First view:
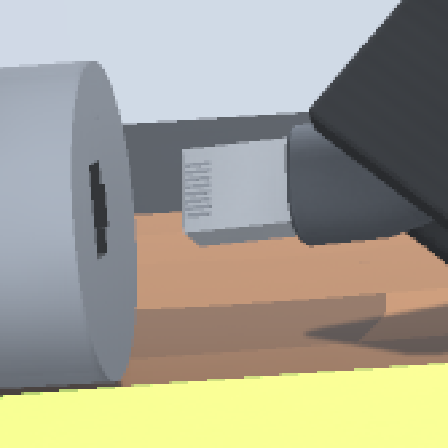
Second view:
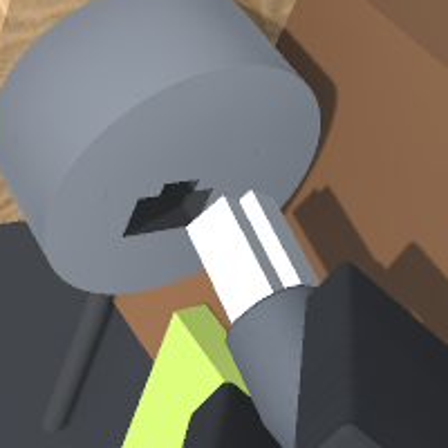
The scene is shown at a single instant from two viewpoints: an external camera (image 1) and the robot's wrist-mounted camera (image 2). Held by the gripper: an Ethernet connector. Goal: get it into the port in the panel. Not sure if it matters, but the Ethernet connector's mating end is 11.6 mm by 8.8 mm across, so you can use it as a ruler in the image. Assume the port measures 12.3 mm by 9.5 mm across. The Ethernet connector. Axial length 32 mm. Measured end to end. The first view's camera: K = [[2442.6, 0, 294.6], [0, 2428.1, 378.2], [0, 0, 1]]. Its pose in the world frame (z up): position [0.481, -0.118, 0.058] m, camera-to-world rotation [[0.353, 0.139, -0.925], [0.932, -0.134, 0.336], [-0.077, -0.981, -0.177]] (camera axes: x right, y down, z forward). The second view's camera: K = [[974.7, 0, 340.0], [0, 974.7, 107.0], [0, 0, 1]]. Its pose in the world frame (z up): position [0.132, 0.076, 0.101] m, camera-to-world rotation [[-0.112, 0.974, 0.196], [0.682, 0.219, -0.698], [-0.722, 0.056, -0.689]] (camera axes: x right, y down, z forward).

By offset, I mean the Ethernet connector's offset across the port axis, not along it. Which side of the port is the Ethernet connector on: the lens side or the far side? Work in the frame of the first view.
the far side
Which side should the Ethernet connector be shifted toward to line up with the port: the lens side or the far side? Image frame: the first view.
the lens side
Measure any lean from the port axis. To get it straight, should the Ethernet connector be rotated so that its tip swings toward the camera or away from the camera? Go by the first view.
Toward the camera
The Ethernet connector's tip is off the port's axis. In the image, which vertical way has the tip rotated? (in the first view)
Down
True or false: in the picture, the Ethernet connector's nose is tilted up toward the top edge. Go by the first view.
False
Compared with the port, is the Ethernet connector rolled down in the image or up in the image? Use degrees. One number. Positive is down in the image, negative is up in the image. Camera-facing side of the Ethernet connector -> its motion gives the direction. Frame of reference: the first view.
-24.3
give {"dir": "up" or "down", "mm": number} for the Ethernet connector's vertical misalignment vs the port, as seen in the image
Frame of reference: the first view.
{"dir": "up", "mm": 0.7}
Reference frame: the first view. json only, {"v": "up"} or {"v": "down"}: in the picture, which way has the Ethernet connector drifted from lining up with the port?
{"v": "up"}
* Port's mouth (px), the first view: (98, 209)
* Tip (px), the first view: (189, 198)
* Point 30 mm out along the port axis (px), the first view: (327, 194)
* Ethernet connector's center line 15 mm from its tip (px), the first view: (298, 186)
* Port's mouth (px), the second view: (168, 212)
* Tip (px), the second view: (231, 218)
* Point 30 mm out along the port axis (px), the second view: (281, 381)
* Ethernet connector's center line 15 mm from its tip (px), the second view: (281, 315)
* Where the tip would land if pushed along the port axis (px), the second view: (191, 163)
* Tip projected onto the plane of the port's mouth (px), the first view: (111, 203)
